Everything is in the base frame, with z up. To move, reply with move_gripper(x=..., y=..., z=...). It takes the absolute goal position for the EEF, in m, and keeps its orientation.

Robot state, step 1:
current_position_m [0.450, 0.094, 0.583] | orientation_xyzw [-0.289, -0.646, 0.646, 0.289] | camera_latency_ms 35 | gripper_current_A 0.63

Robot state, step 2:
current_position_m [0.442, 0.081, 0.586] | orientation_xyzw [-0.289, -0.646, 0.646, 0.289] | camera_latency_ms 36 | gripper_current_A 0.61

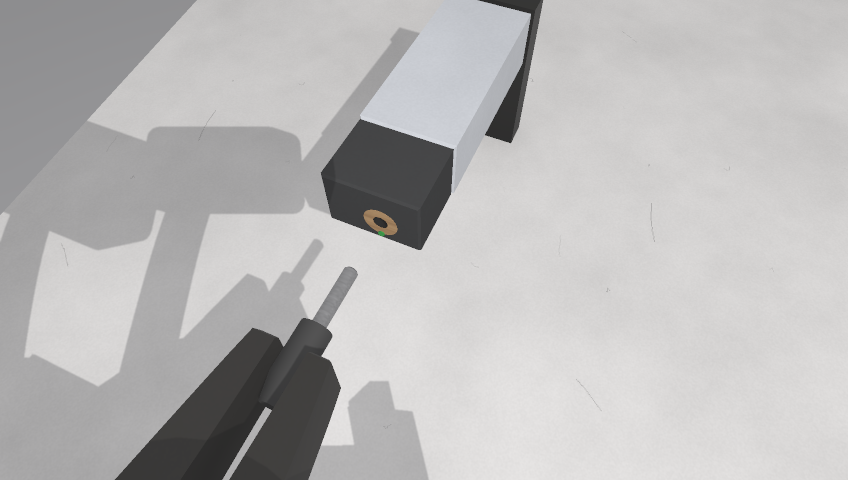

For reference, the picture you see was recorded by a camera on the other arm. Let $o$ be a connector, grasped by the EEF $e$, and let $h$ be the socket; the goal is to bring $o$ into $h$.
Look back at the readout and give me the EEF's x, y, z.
[0.442, 0.081, 0.586]
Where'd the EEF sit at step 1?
[0.450, 0.094, 0.583]
